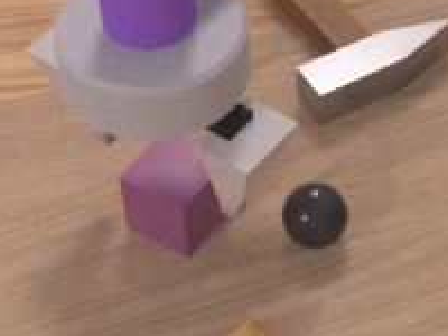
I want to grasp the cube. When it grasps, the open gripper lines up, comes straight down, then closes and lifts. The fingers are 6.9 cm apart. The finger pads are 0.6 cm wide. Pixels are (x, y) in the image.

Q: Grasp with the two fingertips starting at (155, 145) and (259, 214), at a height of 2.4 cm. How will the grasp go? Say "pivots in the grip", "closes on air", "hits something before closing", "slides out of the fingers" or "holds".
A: holds
